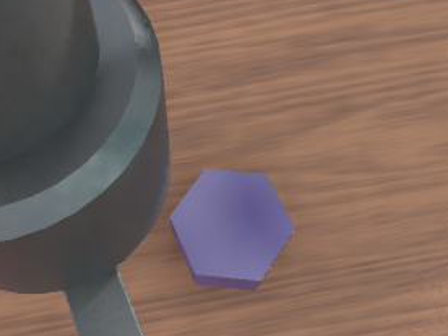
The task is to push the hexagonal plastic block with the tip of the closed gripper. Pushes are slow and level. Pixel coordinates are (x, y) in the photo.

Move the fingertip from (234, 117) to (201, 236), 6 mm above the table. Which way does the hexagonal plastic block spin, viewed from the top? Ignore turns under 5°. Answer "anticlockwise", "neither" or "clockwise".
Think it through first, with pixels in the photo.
In the photo, it goes mostly down.
The center of mass is at (230, 229).
The push's line passes left of the center of mass.
Pushing down, left of the center of mass, turns it counterclockwise.
Answer: anticlockwise
